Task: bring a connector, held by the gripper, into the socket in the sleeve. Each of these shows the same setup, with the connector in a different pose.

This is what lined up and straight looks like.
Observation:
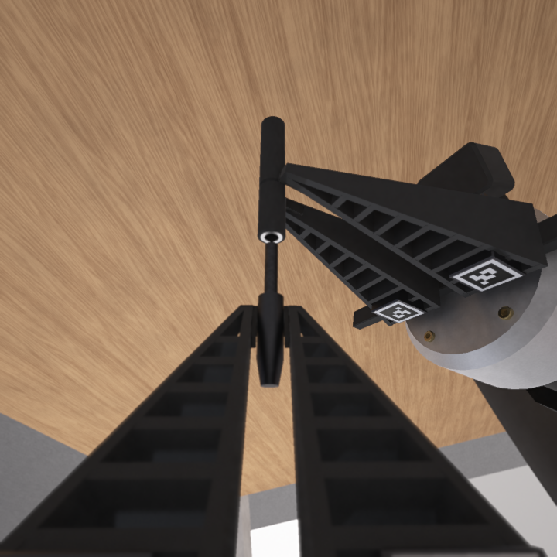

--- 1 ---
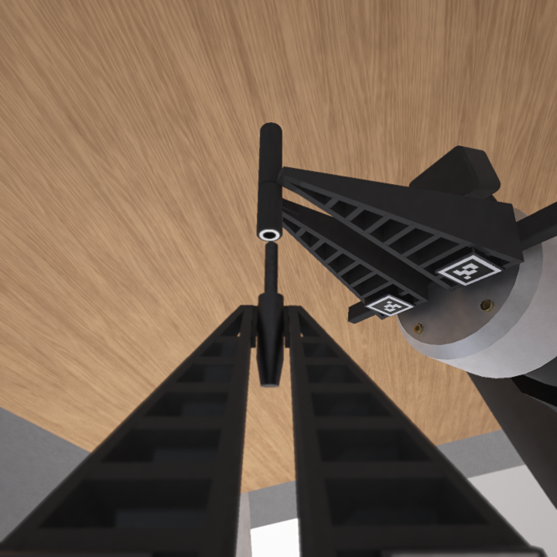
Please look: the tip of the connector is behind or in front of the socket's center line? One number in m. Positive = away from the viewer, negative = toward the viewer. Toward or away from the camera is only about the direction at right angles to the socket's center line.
-0.0078

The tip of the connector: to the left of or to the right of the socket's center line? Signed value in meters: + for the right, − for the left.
+0.0007

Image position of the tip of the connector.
(271, 243)

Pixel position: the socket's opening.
(269, 235)

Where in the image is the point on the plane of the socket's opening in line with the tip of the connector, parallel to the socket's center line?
(271, 221)

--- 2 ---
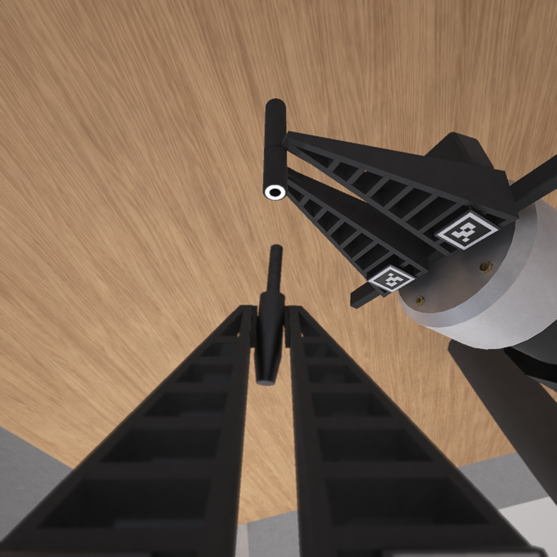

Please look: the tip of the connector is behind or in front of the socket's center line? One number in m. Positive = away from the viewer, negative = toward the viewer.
-0.0022

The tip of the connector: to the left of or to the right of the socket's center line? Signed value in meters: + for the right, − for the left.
+0.0007

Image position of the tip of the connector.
(276, 246)

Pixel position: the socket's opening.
(275, 192)

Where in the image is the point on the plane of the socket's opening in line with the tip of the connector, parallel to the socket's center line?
(277, 188)

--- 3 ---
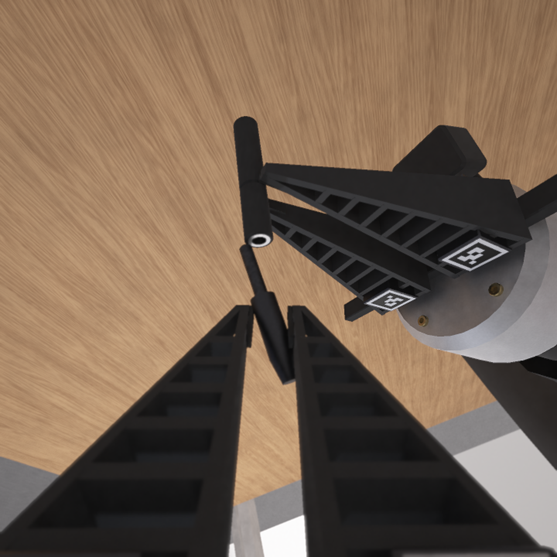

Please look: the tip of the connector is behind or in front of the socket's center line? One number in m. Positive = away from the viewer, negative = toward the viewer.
+0.0018

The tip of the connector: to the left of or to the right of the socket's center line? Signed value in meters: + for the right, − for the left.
-0.0045

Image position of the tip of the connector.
(244, 246)

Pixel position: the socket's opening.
(259, 240)

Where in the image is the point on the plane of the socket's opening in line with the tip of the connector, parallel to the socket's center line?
(244, 245)

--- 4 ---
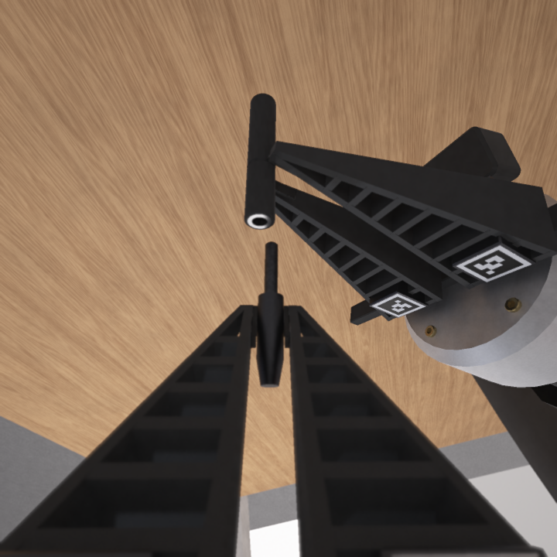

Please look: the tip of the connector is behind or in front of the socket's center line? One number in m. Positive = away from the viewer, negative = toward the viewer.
+0.0093

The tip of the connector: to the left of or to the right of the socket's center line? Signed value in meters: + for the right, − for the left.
+0.0037

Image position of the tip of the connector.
(271, 243)

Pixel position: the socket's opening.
(259, 221)

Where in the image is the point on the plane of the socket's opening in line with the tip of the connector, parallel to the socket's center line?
(271, 239)

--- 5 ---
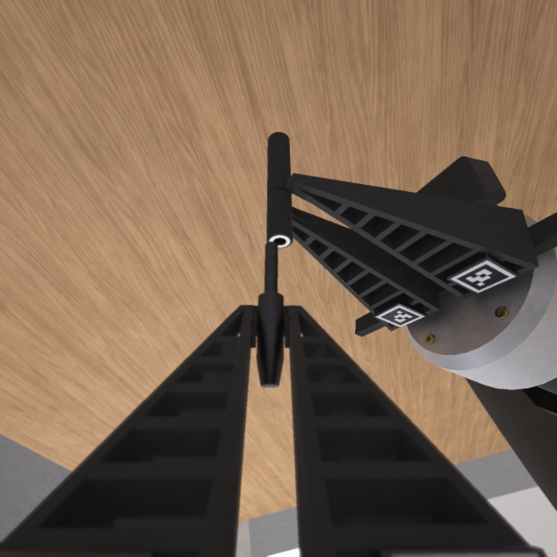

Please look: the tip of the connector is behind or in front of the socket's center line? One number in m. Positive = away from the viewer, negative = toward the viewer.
-0.0066

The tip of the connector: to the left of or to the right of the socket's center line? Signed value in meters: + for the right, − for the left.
-0.0026

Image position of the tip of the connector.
(271, 243)

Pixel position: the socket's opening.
(279, 241)

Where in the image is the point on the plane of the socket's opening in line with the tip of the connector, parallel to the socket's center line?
(271, 229)

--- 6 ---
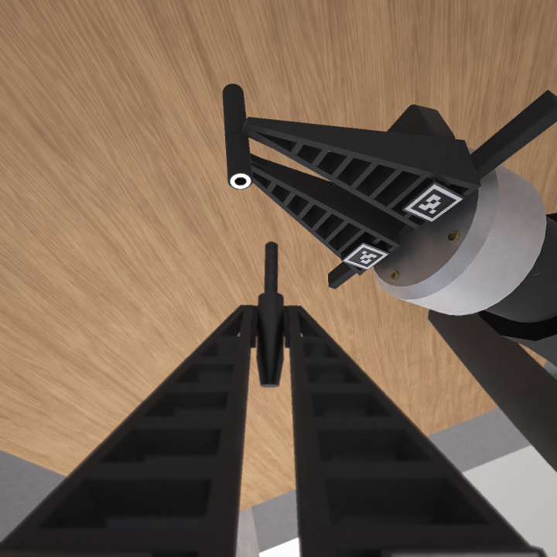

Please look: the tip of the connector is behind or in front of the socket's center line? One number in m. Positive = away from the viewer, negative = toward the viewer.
-0.0019

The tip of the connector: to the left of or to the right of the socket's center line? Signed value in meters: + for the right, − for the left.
+0.0080

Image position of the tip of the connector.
(271, 243)

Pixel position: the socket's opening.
(240, 181)

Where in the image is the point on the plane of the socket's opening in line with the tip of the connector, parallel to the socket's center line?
(262, 175)

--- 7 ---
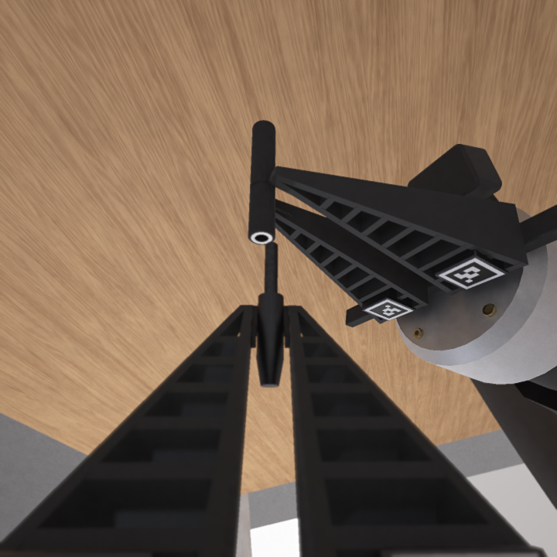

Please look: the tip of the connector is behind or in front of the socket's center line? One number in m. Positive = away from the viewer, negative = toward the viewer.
-0.0036

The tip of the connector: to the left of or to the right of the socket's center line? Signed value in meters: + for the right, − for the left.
+0.0031

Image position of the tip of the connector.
(271, 243)

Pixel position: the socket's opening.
(261, 238)

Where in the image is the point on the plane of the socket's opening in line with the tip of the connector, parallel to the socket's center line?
(271, 232)
